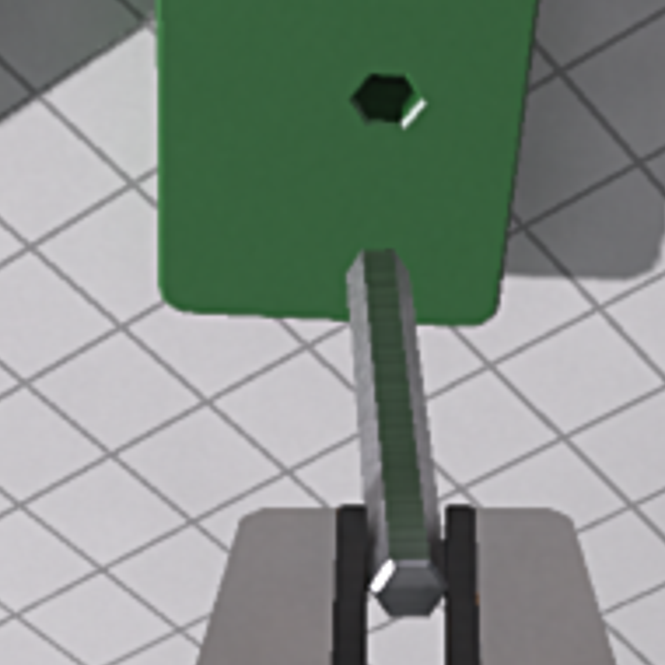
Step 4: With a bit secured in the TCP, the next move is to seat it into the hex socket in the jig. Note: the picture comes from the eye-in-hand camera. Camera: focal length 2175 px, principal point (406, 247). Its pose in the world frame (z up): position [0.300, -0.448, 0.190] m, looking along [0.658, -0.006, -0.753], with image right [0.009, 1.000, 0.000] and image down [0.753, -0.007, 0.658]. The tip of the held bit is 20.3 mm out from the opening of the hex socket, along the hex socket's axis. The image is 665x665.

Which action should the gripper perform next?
Swing the bit's back end 3° left and 15° to the far side, pivoting on its leading end. Twist it 4° clockwise, as seen from its back end. Move the bit 0.5 mm right. Then push it straight in.
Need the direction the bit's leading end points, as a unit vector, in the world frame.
[0.25, -0.06, -0.97]
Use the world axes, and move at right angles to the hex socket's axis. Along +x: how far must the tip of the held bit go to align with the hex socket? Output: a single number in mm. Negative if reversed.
-0.1
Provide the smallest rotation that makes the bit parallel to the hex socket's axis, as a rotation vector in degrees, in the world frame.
[3, 15, 0]
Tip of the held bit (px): (377, 272)
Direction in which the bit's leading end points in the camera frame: [-0.06, -0.45, 0.89]
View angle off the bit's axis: 27°
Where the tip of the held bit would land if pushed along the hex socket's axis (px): (380, 101)
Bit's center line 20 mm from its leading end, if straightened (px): (374, 476)
